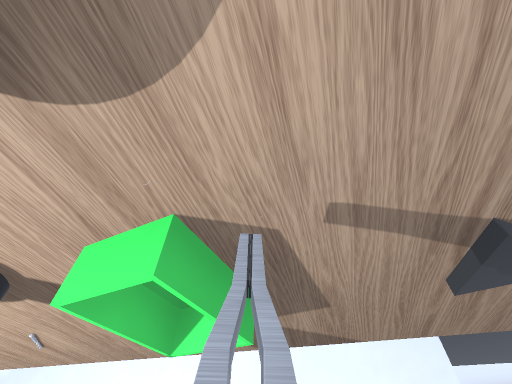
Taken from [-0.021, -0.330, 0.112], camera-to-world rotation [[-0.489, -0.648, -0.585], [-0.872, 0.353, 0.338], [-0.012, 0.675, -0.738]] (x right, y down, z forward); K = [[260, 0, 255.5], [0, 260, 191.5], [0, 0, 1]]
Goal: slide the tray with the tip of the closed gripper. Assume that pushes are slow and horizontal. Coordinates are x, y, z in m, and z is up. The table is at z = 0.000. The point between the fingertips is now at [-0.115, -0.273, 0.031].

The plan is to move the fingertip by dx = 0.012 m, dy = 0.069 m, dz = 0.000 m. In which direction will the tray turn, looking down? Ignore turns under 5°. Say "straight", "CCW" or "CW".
CCW
